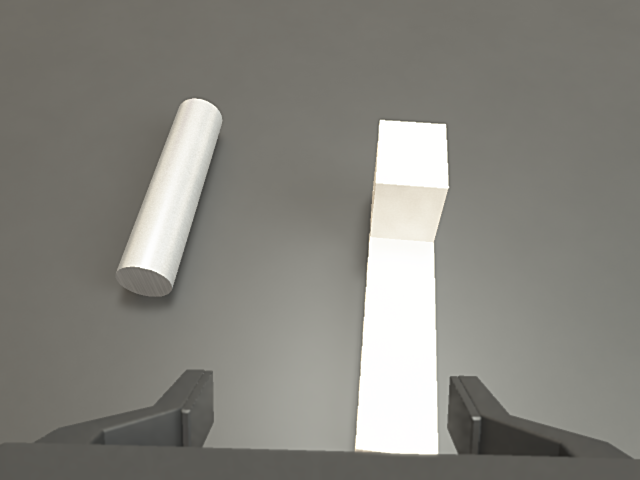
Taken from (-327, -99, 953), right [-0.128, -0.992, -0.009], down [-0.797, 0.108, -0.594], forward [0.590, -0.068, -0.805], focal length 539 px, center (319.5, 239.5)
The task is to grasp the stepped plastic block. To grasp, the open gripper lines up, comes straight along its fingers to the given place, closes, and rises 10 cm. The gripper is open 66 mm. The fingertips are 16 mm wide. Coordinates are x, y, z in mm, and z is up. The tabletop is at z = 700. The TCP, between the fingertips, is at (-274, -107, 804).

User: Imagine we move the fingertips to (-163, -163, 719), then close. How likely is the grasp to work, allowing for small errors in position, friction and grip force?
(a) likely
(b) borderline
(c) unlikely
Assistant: b
